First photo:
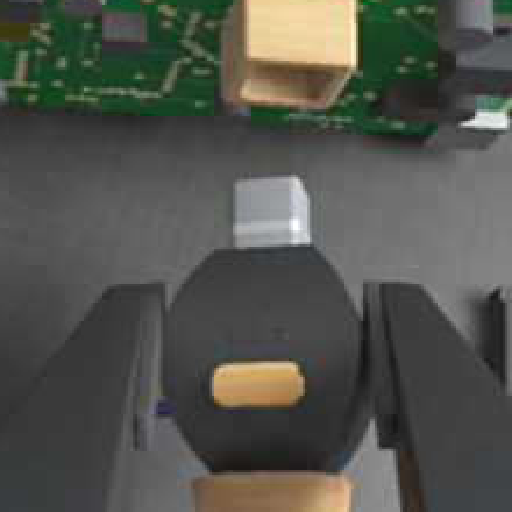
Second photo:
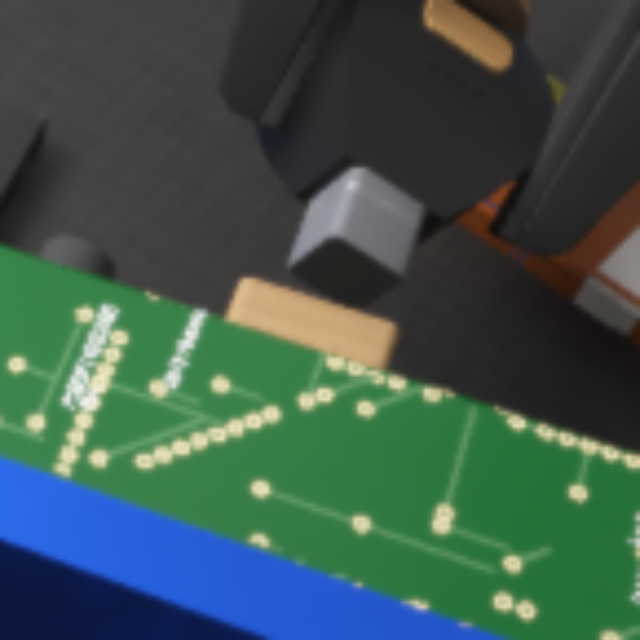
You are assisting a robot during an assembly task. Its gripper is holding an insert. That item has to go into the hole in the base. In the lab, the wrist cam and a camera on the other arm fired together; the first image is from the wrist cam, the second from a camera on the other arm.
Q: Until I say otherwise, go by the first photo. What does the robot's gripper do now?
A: Turn the insert 24° clockwise, as seen from its back end. Move the insert 2 mm right and 4 mm towards the camera. Then slide it straight in.
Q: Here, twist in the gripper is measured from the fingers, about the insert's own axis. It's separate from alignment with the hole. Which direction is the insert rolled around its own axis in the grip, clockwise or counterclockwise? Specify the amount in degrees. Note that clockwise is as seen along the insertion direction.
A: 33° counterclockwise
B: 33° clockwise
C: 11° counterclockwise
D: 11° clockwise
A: C
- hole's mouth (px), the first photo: (287, 84)
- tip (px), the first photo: (269, 190)
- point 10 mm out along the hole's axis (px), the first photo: (287, 163)
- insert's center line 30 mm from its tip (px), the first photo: (270, 437)
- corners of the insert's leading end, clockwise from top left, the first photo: (229, 181), (297, 175), (307, 198), (243, 203)
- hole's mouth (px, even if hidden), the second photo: (306, 342)
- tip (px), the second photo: (344, 274)
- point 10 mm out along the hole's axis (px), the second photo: (336, 256)
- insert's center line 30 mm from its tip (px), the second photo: (421, 52)
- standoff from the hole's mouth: 12 mm
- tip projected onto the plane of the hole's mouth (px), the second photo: (309, 374)
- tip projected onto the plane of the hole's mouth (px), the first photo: (268, 98)
